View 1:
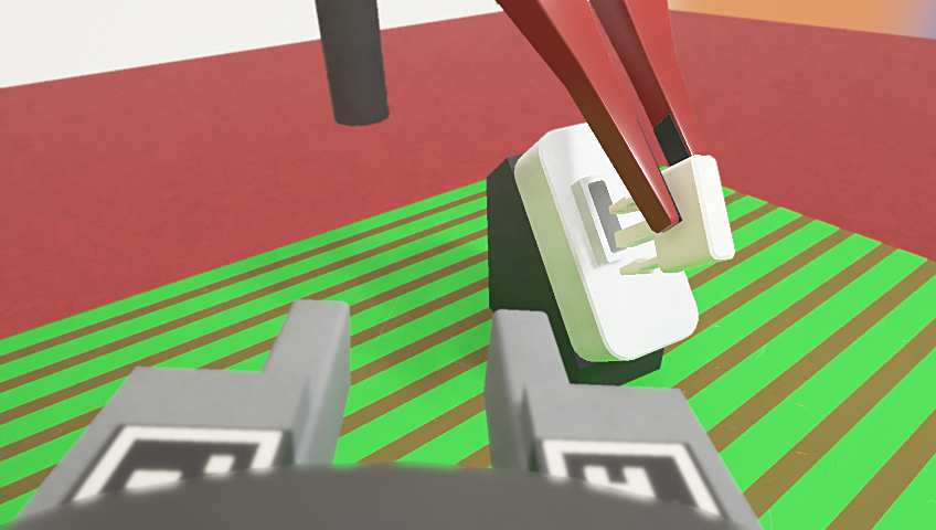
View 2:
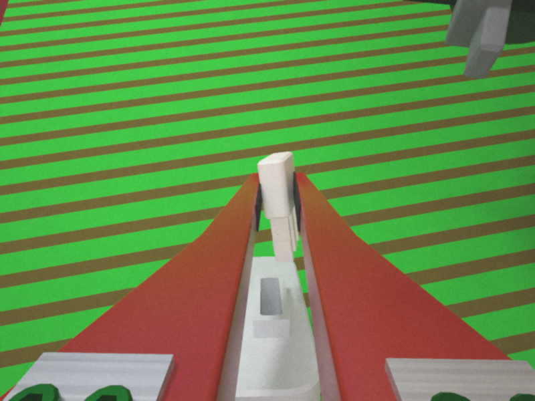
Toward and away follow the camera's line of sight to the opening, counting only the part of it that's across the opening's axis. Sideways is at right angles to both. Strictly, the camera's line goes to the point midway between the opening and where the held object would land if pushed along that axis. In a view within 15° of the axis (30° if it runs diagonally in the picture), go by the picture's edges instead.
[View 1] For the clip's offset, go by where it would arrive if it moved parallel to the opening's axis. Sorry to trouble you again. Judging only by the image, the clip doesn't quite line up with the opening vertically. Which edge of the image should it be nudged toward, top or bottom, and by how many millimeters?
Top, 11 mm
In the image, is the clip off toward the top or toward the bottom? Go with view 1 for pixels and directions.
Bottom
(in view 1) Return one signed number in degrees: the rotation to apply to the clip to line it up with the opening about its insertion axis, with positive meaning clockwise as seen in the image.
-12
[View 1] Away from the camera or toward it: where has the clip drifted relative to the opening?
Toward it
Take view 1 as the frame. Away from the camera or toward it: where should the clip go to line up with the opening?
Away from it
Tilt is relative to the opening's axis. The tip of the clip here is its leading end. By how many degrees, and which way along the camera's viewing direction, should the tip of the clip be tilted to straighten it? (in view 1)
7° away from the camera
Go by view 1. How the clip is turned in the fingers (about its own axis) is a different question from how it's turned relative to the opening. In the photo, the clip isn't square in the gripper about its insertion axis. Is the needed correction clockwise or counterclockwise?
Counterclockwise
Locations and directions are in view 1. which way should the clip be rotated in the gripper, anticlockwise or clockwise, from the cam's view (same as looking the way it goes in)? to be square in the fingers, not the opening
anticlockwise
